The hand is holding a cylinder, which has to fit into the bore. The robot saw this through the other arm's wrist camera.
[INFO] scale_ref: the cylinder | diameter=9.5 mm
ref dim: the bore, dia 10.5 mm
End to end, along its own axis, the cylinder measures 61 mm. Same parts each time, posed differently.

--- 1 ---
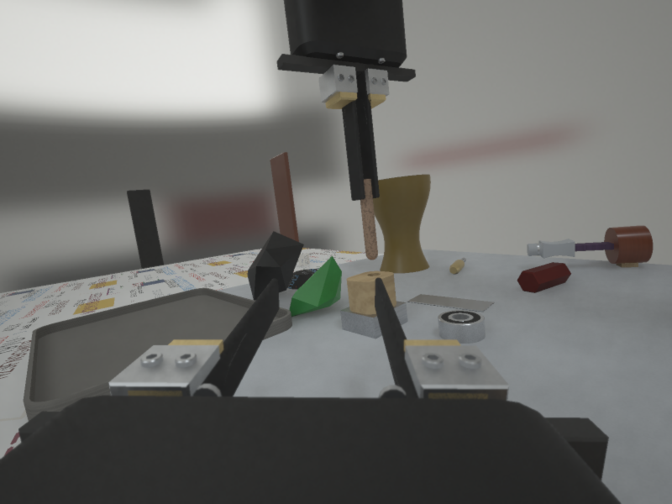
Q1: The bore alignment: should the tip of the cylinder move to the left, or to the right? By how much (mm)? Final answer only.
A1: 0.0 mm
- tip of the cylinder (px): (372, 259)
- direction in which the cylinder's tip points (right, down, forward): [0.12, 0.98, 0.13]

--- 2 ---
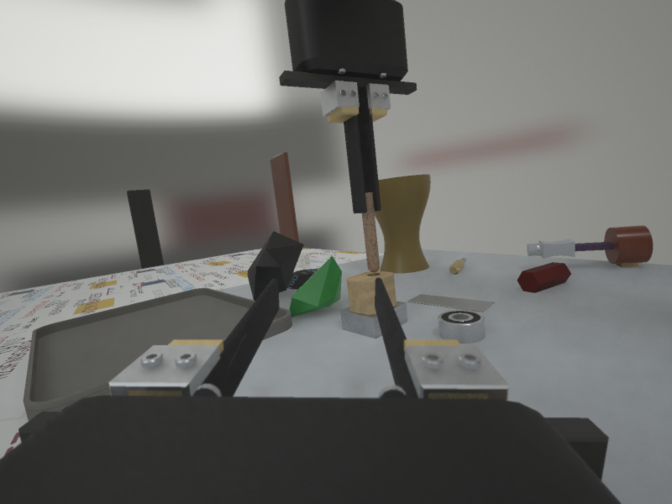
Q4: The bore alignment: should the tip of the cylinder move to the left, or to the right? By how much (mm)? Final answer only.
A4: left, 0.4 mm
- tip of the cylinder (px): (374, 272)
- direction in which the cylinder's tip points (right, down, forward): [0.12, 0.98, 0.13]

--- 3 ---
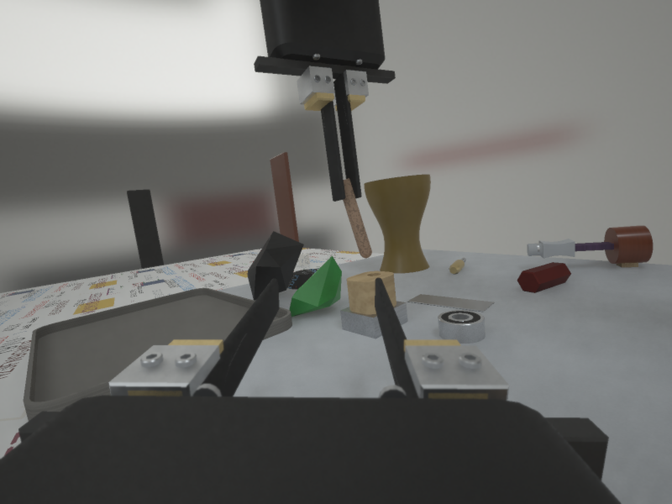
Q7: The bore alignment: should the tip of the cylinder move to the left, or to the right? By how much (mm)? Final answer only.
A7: right, 3.6 mm
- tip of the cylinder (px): (367, 257)
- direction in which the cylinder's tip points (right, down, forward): [0.31, 0.95, 0.09]

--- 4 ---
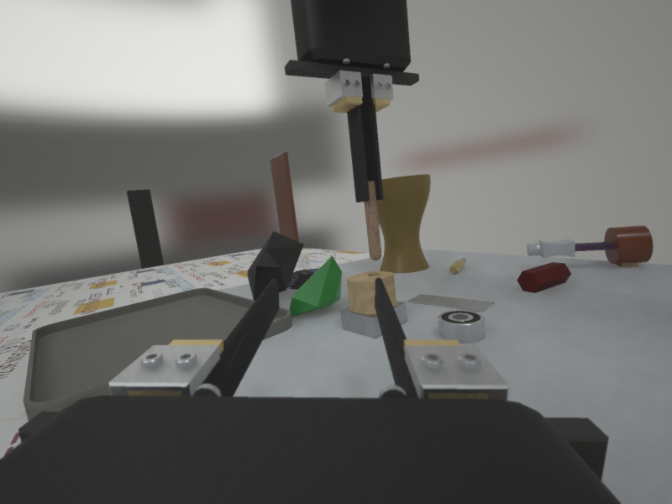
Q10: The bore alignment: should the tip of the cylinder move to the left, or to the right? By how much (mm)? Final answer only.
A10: left, 2.8 mm
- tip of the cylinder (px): (376, 260)
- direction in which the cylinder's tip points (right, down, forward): [0.11, 0.99, 0.09]

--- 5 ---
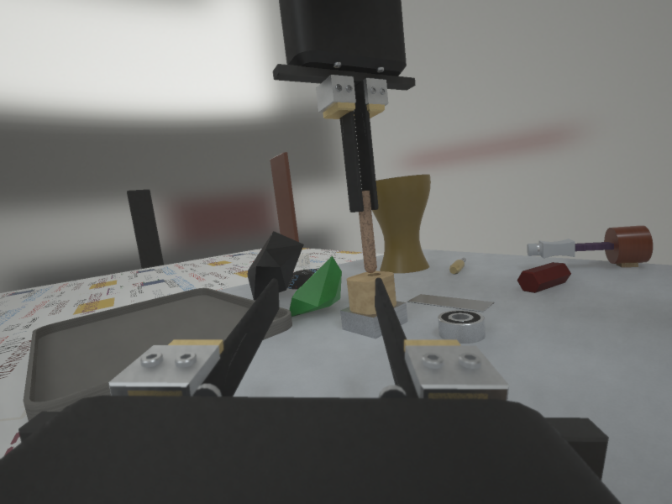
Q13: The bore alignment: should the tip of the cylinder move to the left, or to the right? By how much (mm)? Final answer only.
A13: right, 1.9 mm
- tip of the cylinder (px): (371, 272)
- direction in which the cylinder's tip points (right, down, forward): [0.12, 0.98, 0.13]

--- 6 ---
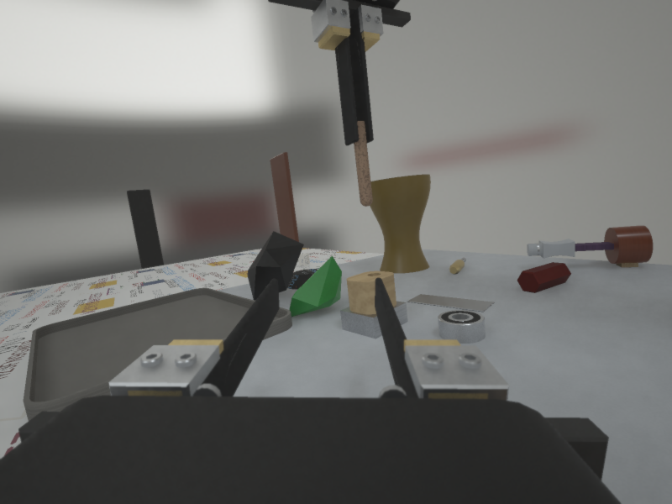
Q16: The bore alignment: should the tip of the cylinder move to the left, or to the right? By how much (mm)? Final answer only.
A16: right, 0.1 mm
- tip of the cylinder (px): (367, 206)
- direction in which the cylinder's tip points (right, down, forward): [0.12, 0.98, 0.13]

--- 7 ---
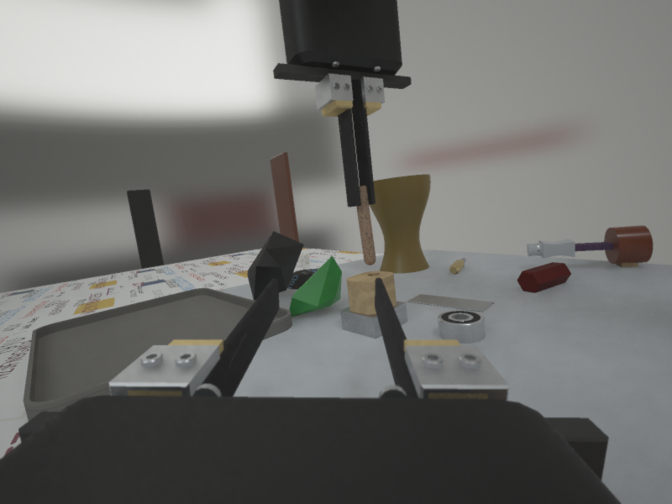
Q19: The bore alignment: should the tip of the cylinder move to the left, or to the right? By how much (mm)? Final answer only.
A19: right, 1.7 mm
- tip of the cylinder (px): (370, 264)
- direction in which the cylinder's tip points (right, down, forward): [0.15, 0.98, 0.15]

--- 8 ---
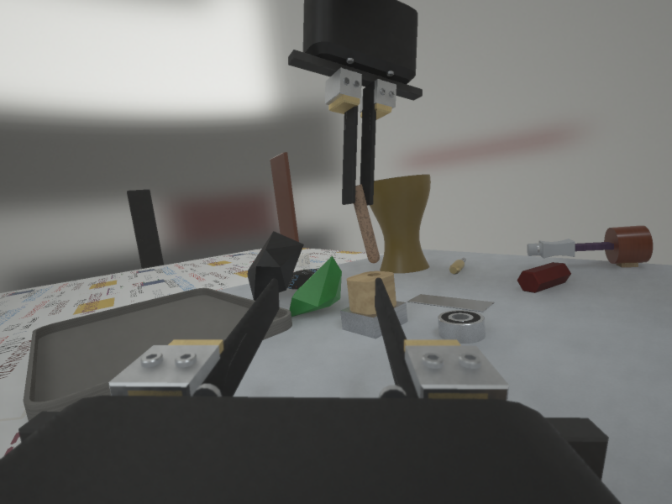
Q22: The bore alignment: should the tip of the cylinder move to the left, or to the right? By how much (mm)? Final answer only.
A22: left, 1.8 mm
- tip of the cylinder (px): (375, 262)
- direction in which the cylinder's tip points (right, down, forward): [0.27, 0.94, 0.21]
